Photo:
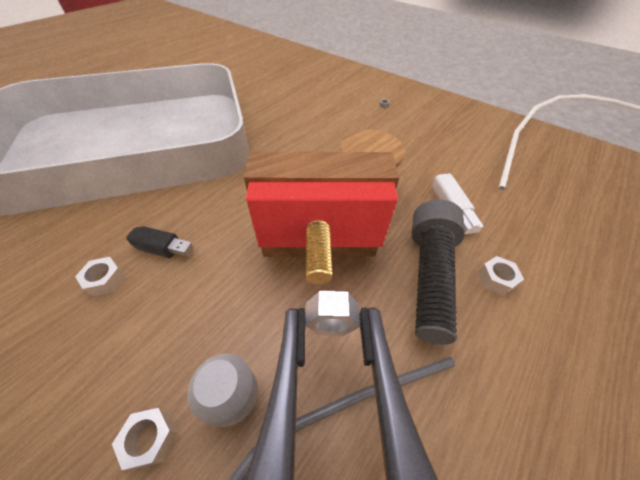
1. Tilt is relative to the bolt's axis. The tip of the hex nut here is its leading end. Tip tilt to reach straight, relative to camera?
3° toward the camera.
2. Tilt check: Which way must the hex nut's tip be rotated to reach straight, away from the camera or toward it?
The tip must be rotated 3° toward the camera.
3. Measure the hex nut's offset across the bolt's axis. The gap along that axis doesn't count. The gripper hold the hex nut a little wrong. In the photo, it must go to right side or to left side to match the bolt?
Left side
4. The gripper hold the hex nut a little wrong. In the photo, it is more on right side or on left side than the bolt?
Right side
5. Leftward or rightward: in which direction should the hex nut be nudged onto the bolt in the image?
Leftward
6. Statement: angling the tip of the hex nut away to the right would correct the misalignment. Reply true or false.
false
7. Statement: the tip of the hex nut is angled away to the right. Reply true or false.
true
